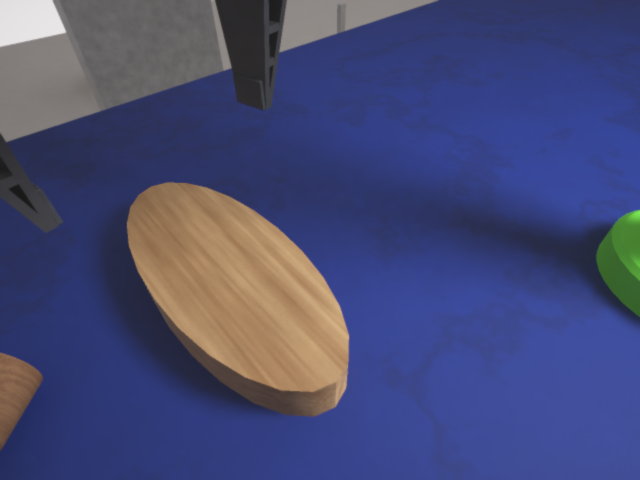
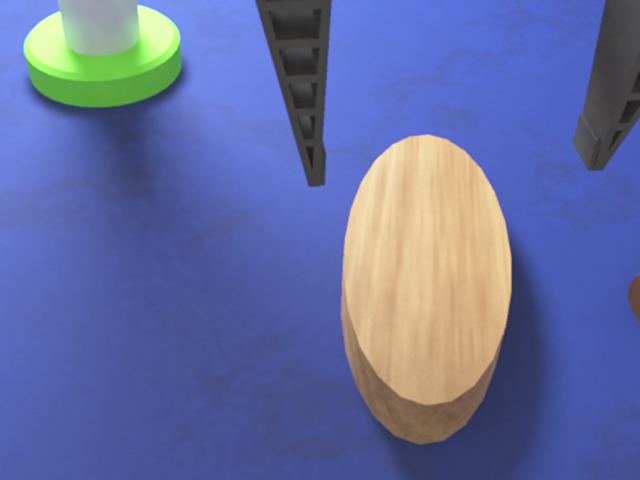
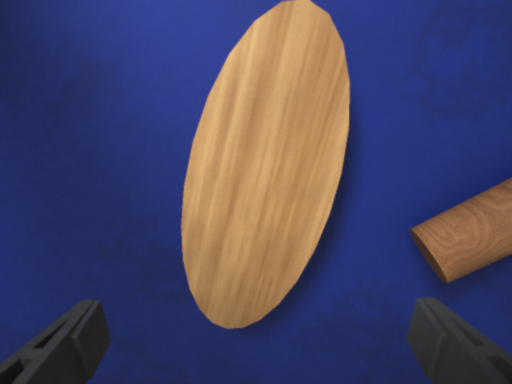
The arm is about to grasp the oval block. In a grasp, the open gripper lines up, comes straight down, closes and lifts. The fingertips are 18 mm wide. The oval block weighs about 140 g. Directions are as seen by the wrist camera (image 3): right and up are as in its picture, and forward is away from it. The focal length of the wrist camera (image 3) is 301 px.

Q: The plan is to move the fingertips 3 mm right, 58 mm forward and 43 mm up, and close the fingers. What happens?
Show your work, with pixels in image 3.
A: Open fingertips: (167, 190) and (359, 189)
Their height above the table: 12 mm
Way in: clear.
The fingers overlap it by 12 mm from their tips.
Width at the pads: 75 mm
Once gripped, the pads press on it about 10° from head-on.
Weight: about 140 g
Center of mass: (258, 191), 1 mm horizontally from the middle of where it's gripped
The pads can hold that.
Answer: It's held firmly, and lifts cleanly.

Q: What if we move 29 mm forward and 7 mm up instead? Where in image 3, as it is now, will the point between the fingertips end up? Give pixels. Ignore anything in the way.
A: (258, 274)

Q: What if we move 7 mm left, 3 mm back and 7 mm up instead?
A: (235, 302)

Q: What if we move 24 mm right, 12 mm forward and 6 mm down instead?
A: (321, 322)
